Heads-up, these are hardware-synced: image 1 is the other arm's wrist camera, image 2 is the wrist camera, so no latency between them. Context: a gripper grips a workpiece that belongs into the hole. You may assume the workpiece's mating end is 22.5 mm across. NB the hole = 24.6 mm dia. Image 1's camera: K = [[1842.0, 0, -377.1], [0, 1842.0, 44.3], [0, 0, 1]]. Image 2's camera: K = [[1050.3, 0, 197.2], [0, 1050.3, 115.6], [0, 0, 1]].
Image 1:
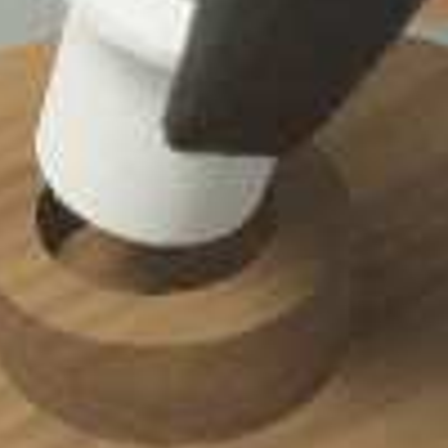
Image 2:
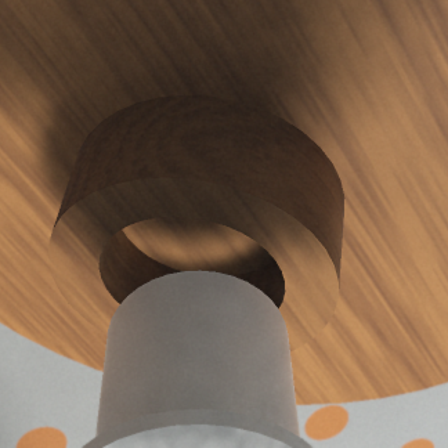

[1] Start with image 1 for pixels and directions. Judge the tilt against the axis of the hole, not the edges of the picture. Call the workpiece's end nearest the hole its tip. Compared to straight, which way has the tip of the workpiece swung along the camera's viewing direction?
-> Away from the camera
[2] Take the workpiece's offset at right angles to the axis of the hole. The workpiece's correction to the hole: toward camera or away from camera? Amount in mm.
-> Away from camera, 2 mm.
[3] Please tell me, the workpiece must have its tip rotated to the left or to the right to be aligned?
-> To the right.
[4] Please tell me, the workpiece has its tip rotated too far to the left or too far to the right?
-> Too far to the left.
